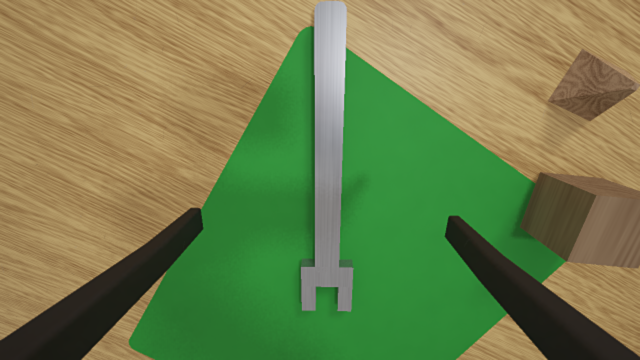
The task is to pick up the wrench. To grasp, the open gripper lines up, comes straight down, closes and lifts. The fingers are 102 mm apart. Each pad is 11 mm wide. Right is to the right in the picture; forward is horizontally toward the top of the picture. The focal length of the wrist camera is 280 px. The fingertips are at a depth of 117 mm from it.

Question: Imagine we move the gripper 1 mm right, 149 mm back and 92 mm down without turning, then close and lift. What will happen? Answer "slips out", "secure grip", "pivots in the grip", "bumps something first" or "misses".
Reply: misses

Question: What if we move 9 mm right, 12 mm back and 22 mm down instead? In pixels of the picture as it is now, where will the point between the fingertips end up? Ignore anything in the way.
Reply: (342, 224)

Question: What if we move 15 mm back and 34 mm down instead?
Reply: (324, 217)
